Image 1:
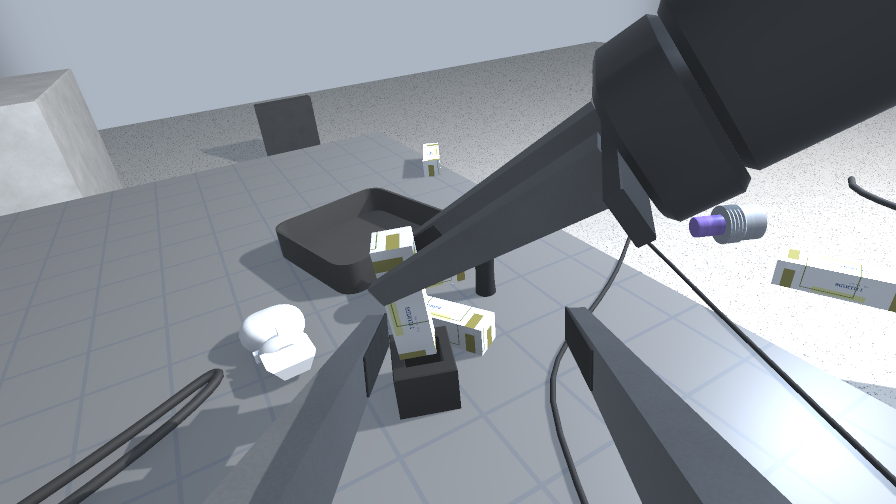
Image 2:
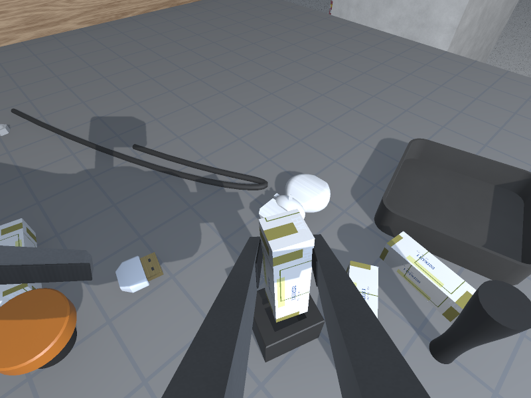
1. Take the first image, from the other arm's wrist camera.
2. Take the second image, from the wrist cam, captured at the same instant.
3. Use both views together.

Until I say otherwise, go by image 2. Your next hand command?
Tilt the held piece's top 3.7° to the right and 3.3° toward the viewer, pivoting on its tip. Twist it 4.9° anticlockwise, as seen from its top. Shift the held piece 1 mm to the left and 3 mm toward the viewer. Then push it straight in.
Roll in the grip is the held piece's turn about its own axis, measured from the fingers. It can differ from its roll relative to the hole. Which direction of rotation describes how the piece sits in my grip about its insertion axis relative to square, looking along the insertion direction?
Counterclockwise
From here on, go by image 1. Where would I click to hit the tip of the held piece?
[417, 344]
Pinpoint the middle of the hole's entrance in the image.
[422, 351]
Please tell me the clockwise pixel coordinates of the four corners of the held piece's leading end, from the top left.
[400, 335], [434, 329], [436, 353], [400, 360]
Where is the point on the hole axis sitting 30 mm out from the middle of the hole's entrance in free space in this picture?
[415, 306]
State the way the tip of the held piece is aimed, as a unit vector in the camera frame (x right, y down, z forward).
[0.16, 0.84, 0.52]
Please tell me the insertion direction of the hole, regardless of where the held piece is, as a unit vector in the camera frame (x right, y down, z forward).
[0.08, 0.87, 0.49]
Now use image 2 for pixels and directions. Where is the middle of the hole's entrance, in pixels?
[283, 308]
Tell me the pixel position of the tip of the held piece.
[286, 302]
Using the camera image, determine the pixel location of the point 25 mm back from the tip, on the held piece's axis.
[285, 279]
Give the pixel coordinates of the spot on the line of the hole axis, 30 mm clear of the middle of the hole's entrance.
[286, 284]
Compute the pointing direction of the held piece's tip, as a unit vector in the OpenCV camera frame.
[0.04, 0.73, 0.69]
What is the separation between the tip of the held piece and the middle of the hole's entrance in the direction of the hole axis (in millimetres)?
3 mm
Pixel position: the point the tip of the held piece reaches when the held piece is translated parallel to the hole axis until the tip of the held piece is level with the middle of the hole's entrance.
[285, 304]
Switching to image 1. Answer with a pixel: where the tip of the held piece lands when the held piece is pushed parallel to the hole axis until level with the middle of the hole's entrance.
[418, 349]
